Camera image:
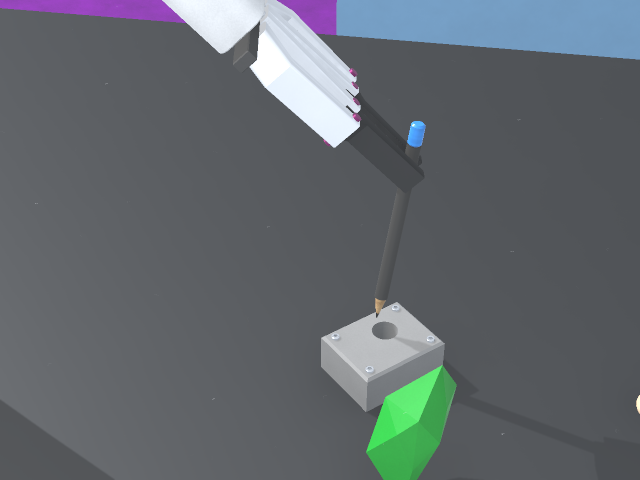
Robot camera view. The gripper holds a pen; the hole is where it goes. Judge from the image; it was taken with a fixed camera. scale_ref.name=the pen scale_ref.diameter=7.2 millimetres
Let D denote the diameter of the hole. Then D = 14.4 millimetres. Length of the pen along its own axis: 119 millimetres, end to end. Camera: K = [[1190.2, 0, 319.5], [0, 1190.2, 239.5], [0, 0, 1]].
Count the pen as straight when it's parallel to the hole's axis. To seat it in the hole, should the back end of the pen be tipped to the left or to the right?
left
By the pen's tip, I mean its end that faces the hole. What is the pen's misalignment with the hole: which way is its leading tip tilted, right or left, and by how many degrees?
Left, 8 degrees
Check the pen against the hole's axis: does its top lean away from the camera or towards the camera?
away
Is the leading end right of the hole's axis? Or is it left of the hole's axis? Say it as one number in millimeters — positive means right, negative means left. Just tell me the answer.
-4.8
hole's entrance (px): (384, 330)
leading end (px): (376, 317)
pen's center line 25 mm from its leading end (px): (384, 279)
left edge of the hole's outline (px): (371, 329)
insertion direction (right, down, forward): [0.00, 0.79, 0.62]
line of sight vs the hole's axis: 48°
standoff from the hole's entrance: 8.6 mm
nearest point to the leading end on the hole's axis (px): (385, 318)
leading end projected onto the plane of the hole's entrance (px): (376, 329)
